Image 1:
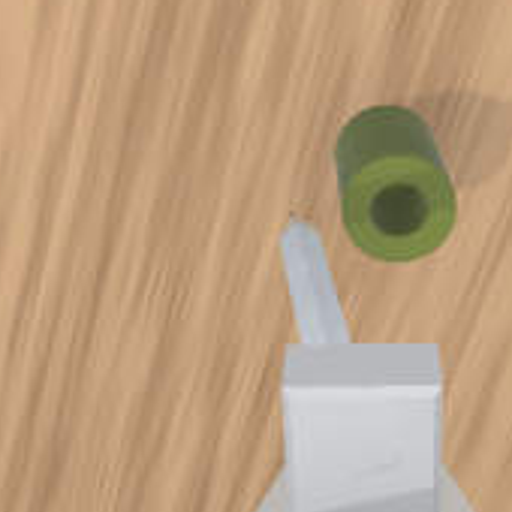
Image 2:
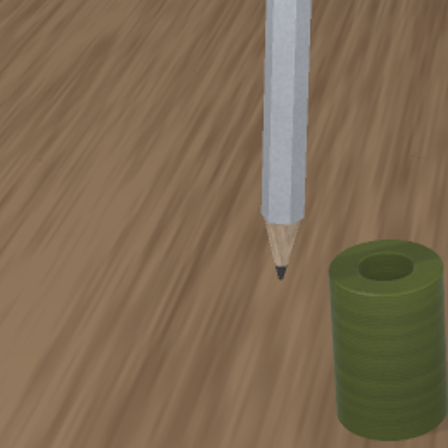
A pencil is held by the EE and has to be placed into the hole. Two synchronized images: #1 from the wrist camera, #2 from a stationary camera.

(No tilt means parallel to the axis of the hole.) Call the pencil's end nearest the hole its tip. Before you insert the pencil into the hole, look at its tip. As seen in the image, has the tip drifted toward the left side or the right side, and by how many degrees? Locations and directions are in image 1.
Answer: The left side, 5 degrees
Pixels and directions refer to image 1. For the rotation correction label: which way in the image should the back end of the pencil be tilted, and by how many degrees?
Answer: Left, 5°
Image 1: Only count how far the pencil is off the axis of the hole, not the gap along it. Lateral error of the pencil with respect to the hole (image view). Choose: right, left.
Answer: Left
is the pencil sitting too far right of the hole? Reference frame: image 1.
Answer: no
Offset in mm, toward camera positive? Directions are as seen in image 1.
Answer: 3 mm
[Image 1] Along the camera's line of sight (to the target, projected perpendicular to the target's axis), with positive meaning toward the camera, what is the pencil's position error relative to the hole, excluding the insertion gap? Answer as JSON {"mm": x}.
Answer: {"mm": 3}
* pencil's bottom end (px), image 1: x=293, y=214
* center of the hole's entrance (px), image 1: x=399, y=211
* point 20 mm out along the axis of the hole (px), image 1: x=410, y=253
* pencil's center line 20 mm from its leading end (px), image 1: x=303, y=256
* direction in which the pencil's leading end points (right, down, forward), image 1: [-0.15, -0.43, 0.89]
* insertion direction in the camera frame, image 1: [-0.07, -0.44, 0.90]
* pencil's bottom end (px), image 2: x=280, y=279
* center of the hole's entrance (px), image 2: x=385, y=265
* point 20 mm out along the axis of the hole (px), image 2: x=381, y=175
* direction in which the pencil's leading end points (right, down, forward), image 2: [-0.05, 0.95, 0.30]
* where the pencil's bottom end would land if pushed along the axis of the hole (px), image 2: x=280, y=280
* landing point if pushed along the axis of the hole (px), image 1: x=293, y=214
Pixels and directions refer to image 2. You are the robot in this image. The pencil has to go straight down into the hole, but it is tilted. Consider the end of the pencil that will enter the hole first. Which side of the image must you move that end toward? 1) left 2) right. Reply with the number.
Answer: 2
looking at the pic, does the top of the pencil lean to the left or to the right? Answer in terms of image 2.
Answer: right
